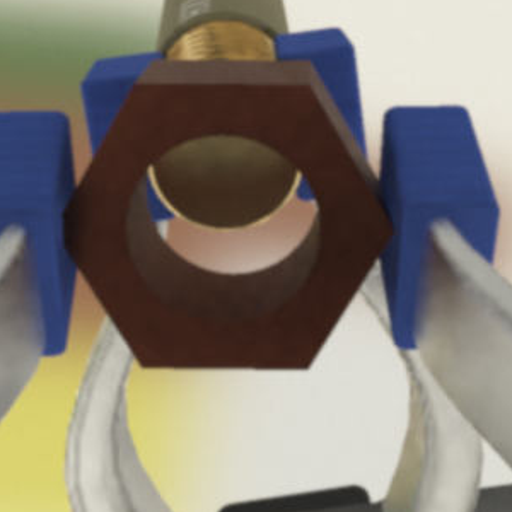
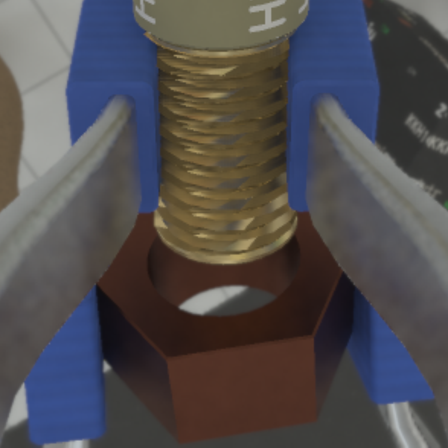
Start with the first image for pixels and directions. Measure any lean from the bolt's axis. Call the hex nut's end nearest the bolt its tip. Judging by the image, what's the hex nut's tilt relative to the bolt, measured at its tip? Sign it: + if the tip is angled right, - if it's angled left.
4°
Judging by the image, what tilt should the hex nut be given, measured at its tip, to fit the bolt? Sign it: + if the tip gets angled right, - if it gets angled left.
-4°
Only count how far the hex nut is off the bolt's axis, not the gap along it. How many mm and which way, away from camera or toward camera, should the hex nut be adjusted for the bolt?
2 mm toward the camera.
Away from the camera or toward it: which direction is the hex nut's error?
Away from the camera.
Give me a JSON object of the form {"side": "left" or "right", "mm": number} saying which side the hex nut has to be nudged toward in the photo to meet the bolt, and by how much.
{"side": "left", "mm": 1}
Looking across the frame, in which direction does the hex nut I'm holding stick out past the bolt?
To the right.
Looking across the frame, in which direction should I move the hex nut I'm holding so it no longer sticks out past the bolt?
To the left.
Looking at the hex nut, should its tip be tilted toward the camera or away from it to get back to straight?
toward
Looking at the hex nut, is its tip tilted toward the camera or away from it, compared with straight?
away
